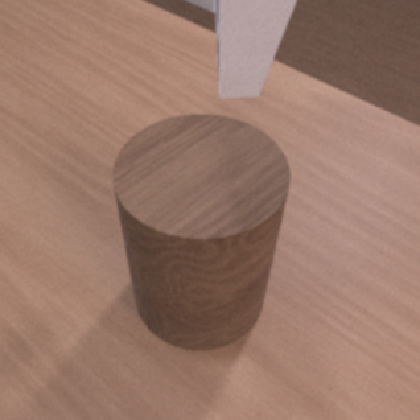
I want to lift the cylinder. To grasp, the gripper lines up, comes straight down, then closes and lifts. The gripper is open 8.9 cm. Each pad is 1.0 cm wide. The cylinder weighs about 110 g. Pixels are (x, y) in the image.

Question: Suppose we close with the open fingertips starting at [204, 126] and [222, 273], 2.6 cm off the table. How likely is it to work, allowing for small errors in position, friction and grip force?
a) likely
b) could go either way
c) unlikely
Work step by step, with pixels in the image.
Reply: Way in: a finger hits the cylinder at [215, 198].
Answer: c
